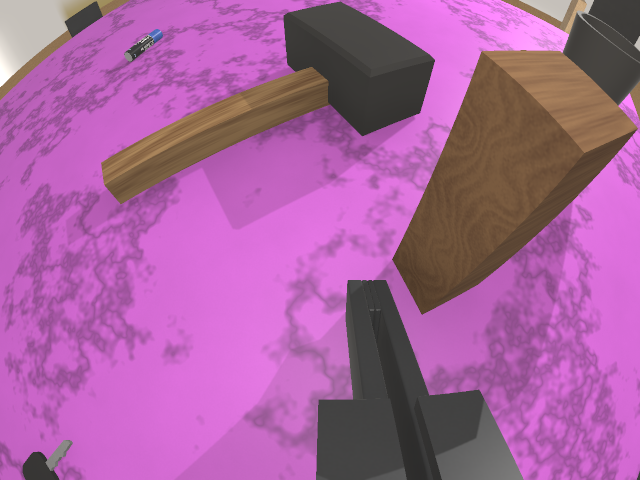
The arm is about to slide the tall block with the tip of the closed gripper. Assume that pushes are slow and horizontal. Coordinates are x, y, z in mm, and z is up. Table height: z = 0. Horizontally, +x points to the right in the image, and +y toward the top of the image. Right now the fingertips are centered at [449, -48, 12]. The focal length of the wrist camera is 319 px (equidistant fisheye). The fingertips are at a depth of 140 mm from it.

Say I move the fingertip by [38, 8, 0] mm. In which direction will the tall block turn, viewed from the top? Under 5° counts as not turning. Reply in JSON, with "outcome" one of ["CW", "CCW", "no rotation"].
{"outcome": "CCW"}
